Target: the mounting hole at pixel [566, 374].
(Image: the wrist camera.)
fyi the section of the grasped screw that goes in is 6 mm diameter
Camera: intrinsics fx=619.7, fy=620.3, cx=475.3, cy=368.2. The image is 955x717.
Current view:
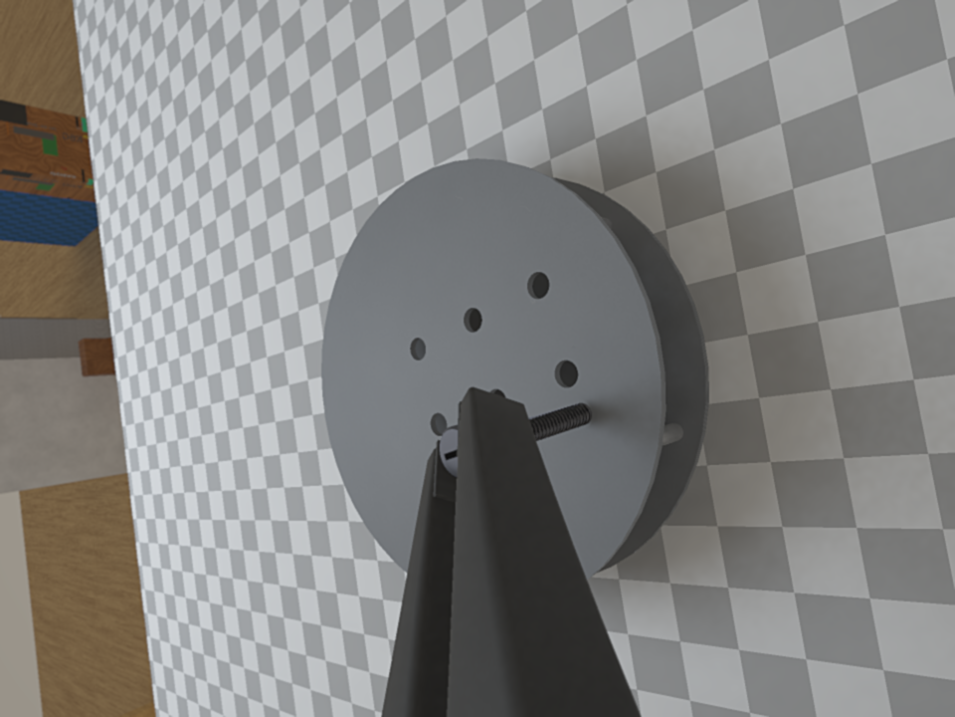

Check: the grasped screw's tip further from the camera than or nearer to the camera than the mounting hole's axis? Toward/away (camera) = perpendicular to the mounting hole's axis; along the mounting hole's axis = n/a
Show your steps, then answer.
Tip at [582, 413], mounting hole at [566, 374]
Gap along the axis ≈ 0.5 mm
Pushed straight in, it lands at [583, 413]
Its miss has a component of 10.9 px nearer to the camera
Scale that way ≈ 3.29 px/mm
Offset = 10.9 / 3.29 = 3.3 mm
Answer: nearer
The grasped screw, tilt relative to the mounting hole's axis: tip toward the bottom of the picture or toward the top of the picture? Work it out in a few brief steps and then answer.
Tip at [582, 413]
30 mm back along its center line: [503, 438]
If it were straight, that would be at [511, 428]
The difference has a component of 9.2 px toward the bottom of the picture
At about 4.53 px/mm, that's 9.2 / 4.53 = 2.0 mm
Its rear end leans asin(2.0 / 30) = 4° that way, so its tip points toward the top of the picture
Answer: up
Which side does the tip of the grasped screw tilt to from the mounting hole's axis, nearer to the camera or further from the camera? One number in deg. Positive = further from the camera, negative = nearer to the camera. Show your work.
Tip at [582, 413]
30 mm back along its center line: [503, 438]
If it were straight, that would be at [511, 428]
The difference has a component of 9.7 px further from the camera
At about 3.5 px/mm, that's 9.7 / 3.5 = 2.8 mm
Its rear end leans asin(2.8 / 30) = 5° that way, so its tip points nearer to the camera
Answer: -5
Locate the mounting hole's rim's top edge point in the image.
[563, 360]
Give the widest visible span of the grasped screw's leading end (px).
22 px
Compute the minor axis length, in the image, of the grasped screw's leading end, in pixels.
18 px
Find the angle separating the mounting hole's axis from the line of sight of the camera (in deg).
33 degrees
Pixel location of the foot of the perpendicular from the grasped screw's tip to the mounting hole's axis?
[565, 374]
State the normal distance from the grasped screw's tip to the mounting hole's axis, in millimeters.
11.3 mm
